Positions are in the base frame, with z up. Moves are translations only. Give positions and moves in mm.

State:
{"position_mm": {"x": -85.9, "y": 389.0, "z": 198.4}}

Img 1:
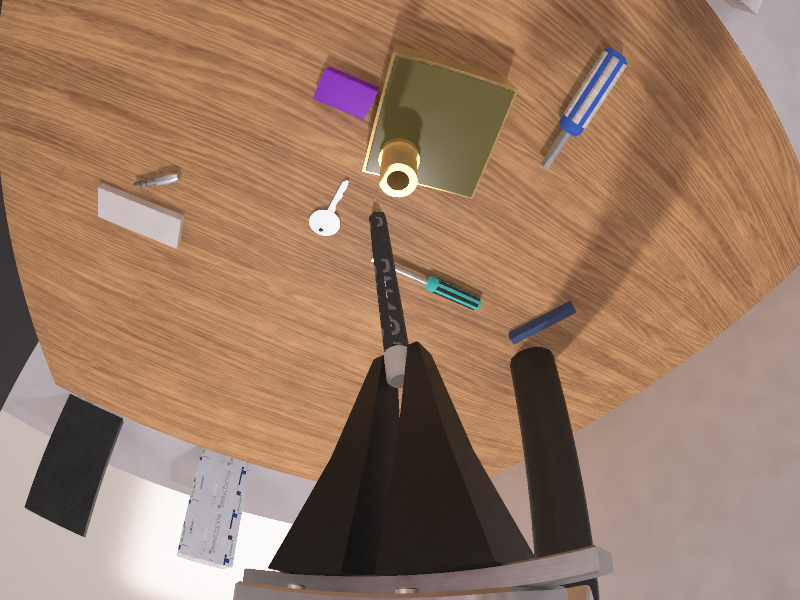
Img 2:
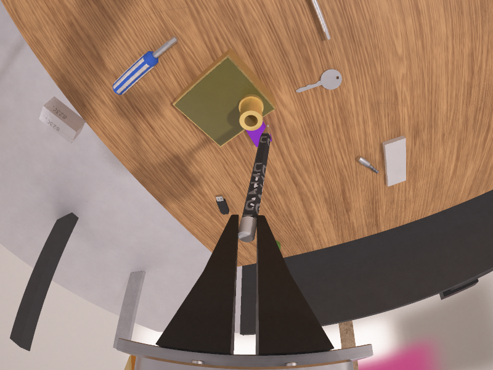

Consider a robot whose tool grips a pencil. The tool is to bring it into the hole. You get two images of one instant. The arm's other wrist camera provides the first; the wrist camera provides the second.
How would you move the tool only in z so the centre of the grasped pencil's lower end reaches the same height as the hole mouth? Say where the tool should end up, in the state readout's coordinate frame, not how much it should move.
{"x": -85.9, "y": 389.0, "z": 191.5}
